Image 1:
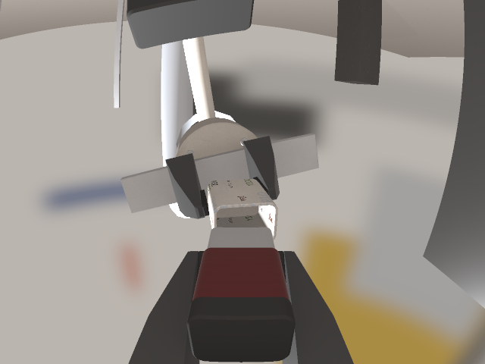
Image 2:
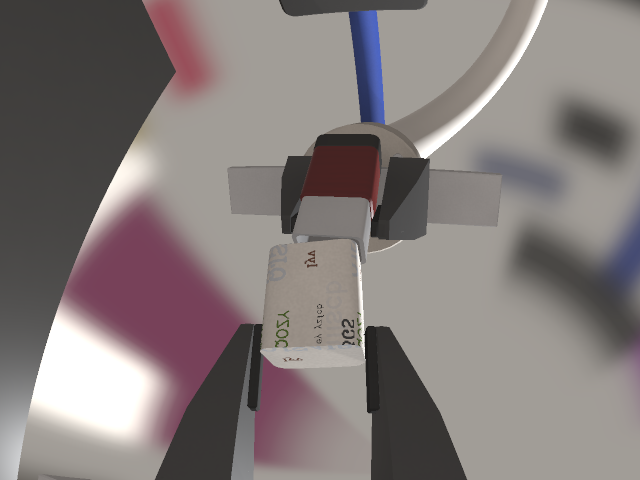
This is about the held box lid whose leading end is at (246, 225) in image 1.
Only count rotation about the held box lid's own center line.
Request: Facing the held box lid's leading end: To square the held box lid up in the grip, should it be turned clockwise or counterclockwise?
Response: counterclockwise
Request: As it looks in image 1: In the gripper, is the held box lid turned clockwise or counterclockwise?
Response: clockwise
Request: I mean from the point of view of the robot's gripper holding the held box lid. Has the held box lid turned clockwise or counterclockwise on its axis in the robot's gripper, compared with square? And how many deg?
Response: counterclockwise, 11°
